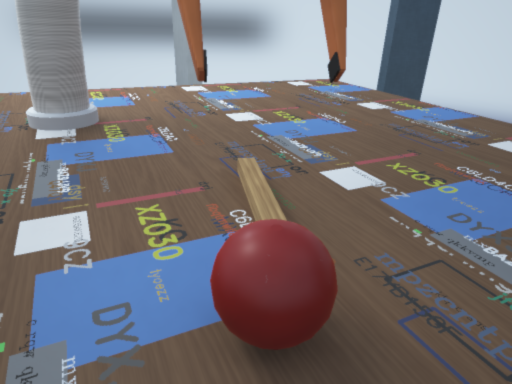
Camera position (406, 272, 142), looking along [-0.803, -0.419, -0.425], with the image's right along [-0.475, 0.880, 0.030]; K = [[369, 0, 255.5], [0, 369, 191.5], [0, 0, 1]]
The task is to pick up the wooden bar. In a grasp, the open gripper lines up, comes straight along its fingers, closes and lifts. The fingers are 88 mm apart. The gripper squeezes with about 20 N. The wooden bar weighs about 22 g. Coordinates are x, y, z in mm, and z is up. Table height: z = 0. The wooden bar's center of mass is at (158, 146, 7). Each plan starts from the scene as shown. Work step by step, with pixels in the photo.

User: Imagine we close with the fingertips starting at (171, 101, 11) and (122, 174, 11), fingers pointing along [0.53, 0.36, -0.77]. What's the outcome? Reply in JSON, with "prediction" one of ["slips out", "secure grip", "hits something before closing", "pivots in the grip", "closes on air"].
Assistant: Open fingertips: (205, 185) and (307, 184)
Their height above the table: 11 mm
Way in: clear.
The fingers overlap it by 11 mm from their tips.
Width at the pads: 17 mm
Once gripped, the pads press on it about 5° from head-on.
Weight: about 22 g
Center of mass: (259, 196)
The pads can hold that.
Answer: {"prediction": "secure grip"}

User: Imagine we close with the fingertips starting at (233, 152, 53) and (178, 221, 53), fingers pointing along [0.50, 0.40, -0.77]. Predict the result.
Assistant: Open fingertips: (213, 176) and (349, 170)
Their height above the table: 53 mm
Way in: clear.
Between the pads: nothing. They close 53 mm to the side of it.
Answer: The fingers miss it, and close on air.

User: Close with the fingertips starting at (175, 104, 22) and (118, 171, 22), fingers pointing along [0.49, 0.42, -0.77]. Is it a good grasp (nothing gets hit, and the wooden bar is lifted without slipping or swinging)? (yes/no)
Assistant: Open fingertips: (205, 175) and (306, 170)
Their height above the table: 22 mm
Way in: clear.
Between the pads: nothing. They close 4 mm short of it.
Answer: no

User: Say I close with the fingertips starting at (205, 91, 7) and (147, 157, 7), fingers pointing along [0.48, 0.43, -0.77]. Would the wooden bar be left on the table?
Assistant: Open fingertips: (170, 202) and (276, 194)
Their height above the table: 7 mm
Way in: clear.
The fingers overlap it by 16 mm from their tips.
Width at the pads: 16 mm
Once gripped, the pads press on it head-on.
Weight: about 22 g
Center of mass: (259, 196)
The pads can hold that.
Answer: No
